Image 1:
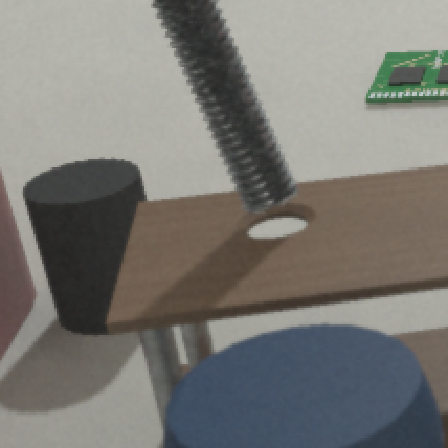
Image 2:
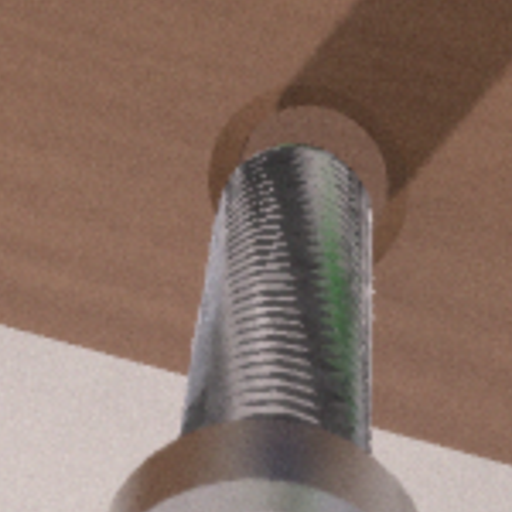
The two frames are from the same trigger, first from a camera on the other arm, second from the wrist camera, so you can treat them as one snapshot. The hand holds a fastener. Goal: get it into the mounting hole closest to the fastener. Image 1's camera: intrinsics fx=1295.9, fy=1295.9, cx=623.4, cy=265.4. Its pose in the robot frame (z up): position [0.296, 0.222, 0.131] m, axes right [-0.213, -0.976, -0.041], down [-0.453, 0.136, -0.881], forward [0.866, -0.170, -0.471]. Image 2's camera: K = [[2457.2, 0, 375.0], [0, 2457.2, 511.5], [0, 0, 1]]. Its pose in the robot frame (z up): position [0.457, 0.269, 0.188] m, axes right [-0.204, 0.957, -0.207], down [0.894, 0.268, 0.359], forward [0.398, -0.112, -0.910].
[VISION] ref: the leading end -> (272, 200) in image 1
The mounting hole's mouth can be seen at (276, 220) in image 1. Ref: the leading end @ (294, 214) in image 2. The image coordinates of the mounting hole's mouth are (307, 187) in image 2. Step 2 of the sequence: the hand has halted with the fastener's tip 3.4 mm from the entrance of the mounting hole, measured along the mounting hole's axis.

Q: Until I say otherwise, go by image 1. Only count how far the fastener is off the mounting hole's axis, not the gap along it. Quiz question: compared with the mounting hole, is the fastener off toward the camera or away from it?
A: Away from it
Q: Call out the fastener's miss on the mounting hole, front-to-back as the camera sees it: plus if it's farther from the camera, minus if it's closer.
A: +1 mm
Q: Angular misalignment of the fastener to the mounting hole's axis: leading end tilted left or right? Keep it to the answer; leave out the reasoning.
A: Right
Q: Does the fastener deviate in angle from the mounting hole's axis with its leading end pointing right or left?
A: Right
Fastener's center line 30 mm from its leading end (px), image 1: (199, 35)
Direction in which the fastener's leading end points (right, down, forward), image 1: [0.26, 0.85, 0.46]
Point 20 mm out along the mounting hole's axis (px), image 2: (227, 270)
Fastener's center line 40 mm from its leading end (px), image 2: (271, 488)
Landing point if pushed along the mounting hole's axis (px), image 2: (307, 201)
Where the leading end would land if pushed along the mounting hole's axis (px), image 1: (275, 218)
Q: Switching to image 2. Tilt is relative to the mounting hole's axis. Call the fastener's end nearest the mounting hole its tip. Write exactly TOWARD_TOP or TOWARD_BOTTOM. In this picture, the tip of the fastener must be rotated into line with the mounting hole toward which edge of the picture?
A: TOWARD_BOTTOM
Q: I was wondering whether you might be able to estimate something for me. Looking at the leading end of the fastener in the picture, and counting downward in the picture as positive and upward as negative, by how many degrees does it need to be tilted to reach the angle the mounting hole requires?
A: +5°
